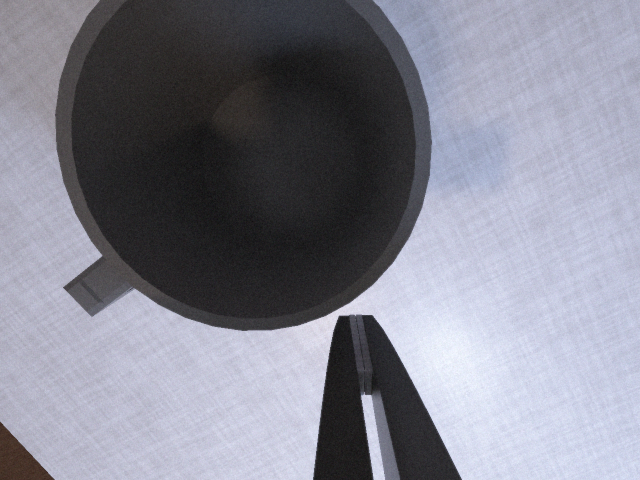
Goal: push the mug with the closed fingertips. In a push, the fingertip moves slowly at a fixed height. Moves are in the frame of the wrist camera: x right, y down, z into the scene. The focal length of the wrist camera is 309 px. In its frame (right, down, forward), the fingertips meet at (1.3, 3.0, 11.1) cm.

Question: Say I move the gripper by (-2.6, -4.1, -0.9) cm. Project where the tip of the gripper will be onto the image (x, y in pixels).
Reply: (279, 207)

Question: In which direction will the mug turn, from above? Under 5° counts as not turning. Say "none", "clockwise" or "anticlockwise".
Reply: none
